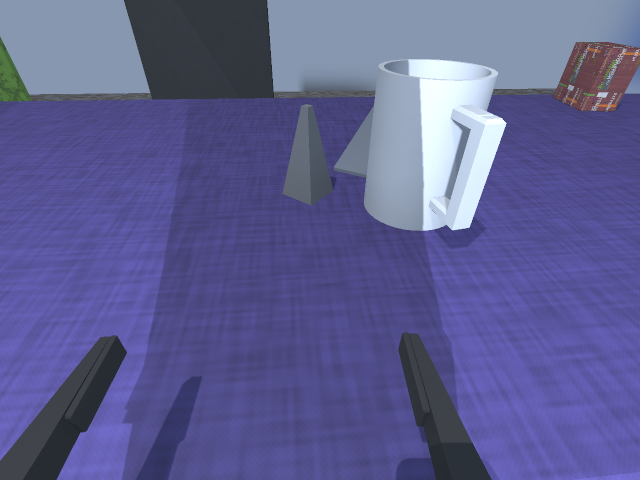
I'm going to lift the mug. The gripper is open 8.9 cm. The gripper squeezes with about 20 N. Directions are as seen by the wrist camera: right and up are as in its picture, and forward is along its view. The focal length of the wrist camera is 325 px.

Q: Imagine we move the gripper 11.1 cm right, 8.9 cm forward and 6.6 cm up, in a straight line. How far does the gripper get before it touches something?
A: All the way

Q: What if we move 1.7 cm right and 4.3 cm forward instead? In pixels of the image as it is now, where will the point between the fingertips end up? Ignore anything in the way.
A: [316, 312]

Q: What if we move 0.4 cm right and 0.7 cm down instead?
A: [276, 363]

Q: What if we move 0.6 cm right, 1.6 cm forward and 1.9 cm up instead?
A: [285, 278]

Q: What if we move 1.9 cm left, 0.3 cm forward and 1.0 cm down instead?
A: [208, 370]

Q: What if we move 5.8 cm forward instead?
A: [283, 305]

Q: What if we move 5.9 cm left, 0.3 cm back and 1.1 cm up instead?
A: [73, 310]

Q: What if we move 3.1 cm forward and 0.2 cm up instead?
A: [275, 313]

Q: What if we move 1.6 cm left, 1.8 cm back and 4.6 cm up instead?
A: [190, 191]
